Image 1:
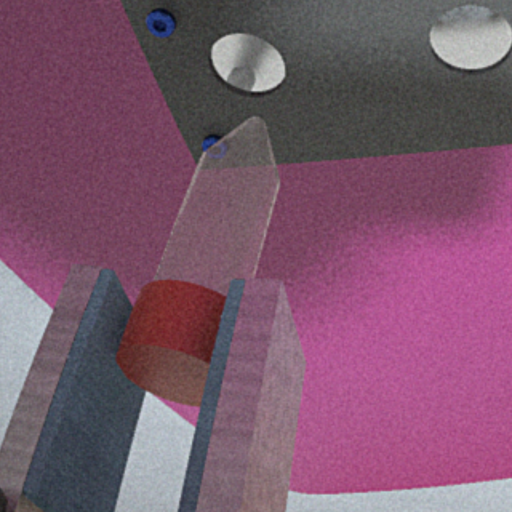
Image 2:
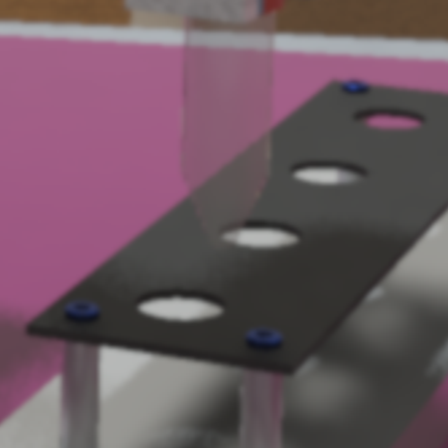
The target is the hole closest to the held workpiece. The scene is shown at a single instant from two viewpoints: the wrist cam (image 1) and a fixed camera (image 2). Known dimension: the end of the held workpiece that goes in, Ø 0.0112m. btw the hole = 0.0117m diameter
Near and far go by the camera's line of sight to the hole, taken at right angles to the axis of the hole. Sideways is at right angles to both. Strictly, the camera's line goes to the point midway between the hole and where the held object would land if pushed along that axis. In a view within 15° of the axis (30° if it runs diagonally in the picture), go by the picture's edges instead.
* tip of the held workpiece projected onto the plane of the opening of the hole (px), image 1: x=268, y=90
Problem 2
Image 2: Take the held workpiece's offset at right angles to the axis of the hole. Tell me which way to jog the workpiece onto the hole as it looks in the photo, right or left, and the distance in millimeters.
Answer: Left, 5.1 millimeters
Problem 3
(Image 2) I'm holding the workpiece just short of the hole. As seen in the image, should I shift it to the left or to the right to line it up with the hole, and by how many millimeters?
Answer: To the left, 5.1 mm
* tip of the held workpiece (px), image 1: x=256, y=124
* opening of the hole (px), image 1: x=246, y=66
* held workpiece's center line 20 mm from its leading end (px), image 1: x=219, y=231
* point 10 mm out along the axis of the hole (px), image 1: x=229, y=110
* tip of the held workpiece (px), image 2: x=222, y=246
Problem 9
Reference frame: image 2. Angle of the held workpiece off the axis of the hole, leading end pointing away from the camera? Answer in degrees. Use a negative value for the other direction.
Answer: +1
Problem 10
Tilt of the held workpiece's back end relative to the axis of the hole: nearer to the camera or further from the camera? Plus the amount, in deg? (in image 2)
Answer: 1° nearer
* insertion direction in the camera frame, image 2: [-0.01, 0.97, 0.24]
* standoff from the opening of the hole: 7.9 mm
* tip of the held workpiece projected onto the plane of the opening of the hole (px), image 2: x=220, y=304
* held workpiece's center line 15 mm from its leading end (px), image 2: x=225, y=135
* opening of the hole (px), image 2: x=181, y=303
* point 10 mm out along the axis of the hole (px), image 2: x=183, y=230
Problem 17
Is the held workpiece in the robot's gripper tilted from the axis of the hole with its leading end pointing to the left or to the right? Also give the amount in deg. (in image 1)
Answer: 1° right
